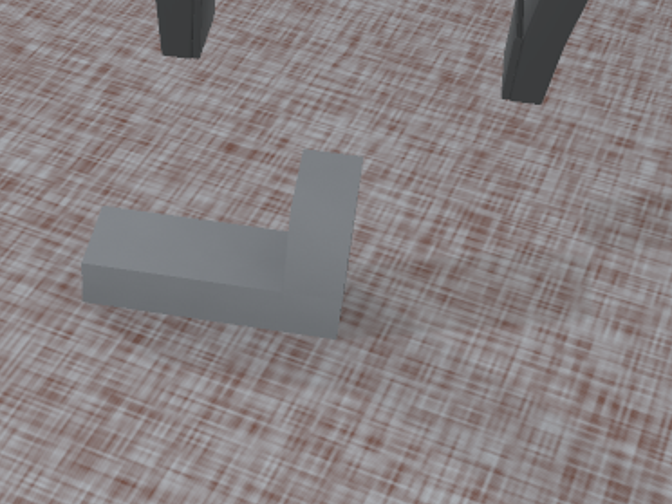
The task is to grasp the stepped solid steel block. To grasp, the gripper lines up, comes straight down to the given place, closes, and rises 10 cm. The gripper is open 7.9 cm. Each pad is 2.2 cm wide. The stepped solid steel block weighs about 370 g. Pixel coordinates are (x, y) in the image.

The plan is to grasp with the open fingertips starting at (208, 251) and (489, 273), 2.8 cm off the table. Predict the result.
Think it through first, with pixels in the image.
Way in: clear.
The fingers overlap it by 1.9 cm from their tips.
Width at the pads: 1.6 cm
Once gripped, the pads press on it head-on.
Weight: about 370 g
Center of mass: (248, 257), 2.2 cm horizontally from the middle of where it's gripped
The pads can hold that.
Answer: It's held firmly, and lifts cleanly.
